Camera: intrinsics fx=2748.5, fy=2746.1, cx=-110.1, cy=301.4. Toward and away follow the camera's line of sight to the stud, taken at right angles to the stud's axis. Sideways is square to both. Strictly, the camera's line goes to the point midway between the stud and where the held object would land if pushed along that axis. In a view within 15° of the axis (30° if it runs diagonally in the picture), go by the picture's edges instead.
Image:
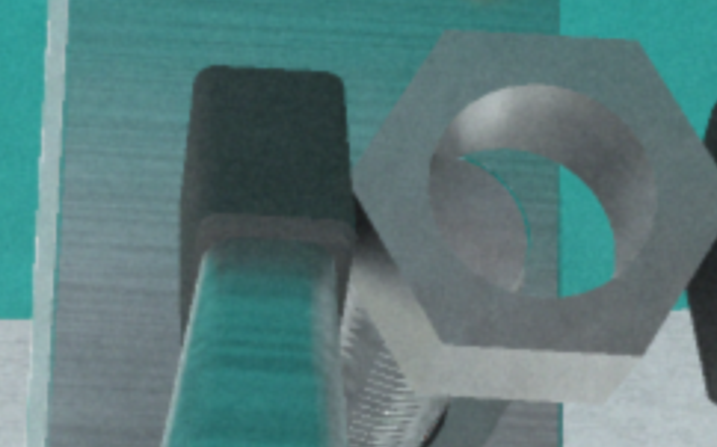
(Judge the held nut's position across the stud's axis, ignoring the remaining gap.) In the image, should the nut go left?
Yes
